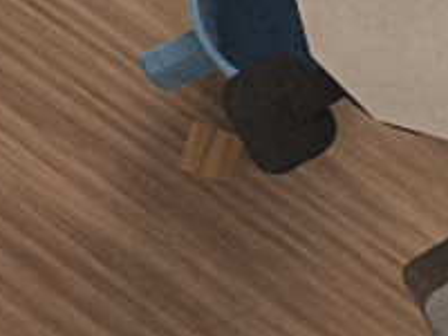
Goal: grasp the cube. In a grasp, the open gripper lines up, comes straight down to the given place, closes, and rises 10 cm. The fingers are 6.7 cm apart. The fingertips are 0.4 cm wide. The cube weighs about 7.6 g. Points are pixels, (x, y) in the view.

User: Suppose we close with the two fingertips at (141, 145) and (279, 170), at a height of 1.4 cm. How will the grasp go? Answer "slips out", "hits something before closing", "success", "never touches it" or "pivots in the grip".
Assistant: success
